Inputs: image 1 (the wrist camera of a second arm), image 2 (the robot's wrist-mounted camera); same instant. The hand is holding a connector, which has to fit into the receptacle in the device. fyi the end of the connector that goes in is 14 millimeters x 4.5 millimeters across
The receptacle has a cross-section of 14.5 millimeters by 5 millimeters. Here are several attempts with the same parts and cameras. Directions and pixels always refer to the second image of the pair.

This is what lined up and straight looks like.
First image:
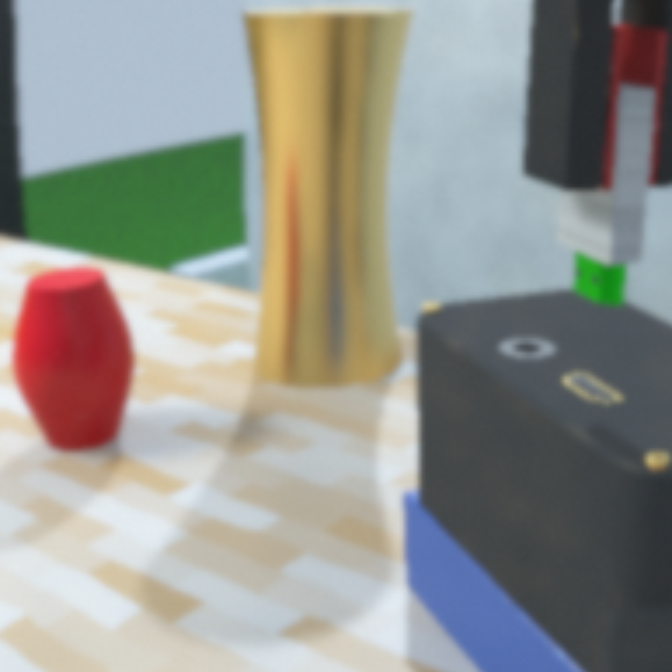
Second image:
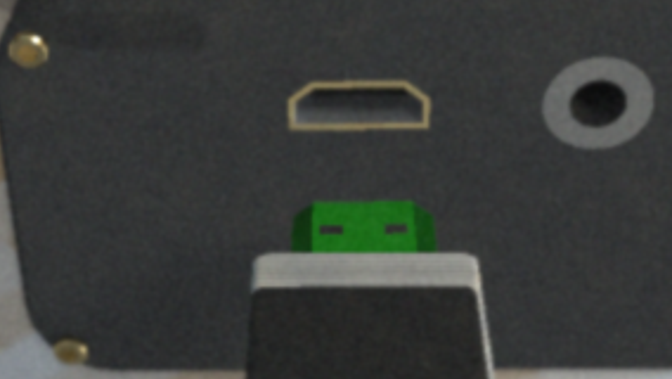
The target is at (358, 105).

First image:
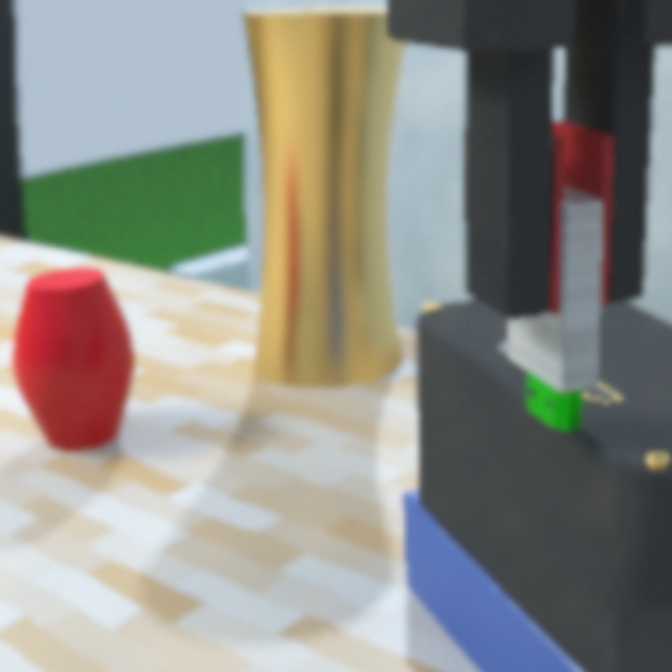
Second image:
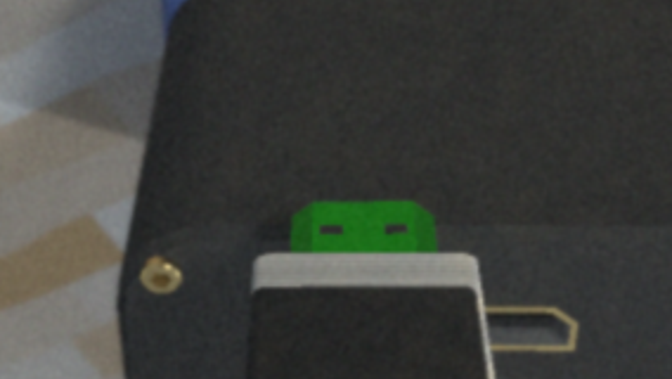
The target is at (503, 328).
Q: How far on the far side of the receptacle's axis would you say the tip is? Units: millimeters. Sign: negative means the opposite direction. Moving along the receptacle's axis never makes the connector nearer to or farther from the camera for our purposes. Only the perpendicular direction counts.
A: -19
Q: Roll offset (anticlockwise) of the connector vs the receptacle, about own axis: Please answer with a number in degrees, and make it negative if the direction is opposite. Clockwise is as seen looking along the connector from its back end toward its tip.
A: 1
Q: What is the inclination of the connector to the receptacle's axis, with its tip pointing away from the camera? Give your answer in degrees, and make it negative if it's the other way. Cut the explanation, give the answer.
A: 2

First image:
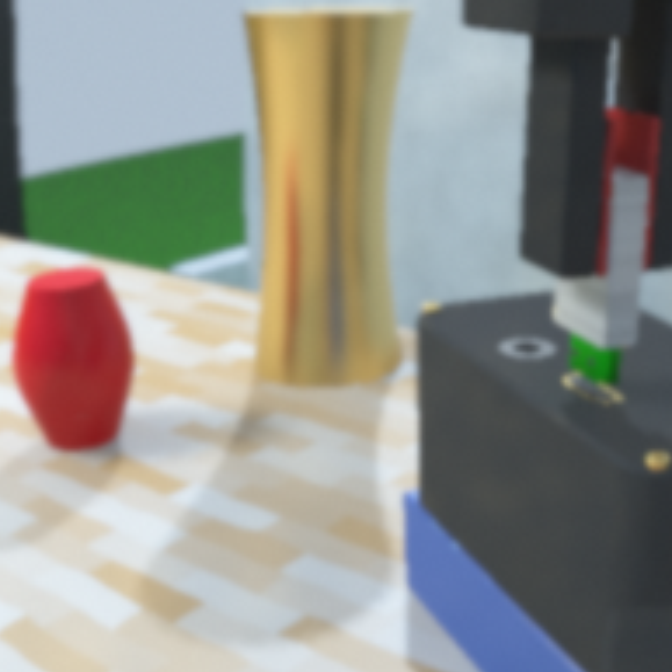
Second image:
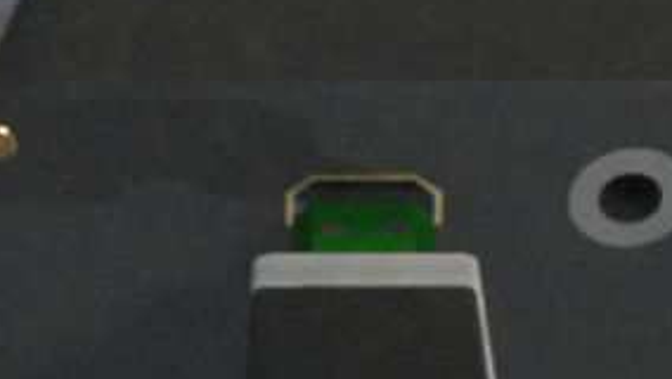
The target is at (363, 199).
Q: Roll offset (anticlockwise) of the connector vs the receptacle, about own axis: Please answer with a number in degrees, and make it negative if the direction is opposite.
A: 0
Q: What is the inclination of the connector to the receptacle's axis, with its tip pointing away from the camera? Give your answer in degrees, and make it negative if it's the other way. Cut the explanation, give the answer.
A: 0
